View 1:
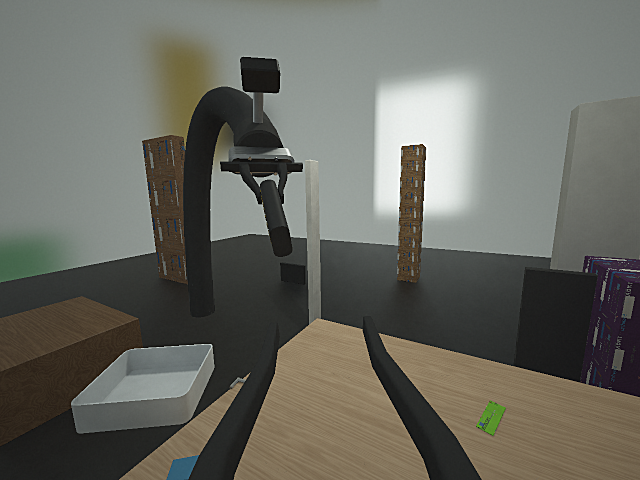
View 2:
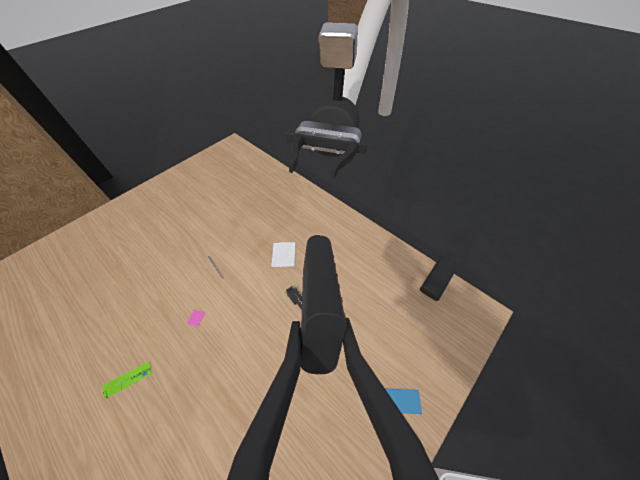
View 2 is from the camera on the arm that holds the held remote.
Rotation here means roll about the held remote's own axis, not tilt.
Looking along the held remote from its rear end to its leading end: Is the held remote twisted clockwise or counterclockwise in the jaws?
Clockwise
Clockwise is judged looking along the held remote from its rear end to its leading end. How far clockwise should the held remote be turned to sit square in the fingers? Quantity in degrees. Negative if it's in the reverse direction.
-11
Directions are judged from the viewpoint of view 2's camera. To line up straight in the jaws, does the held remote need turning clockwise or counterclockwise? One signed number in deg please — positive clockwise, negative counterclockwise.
-11
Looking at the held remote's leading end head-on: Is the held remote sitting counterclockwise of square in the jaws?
Yes
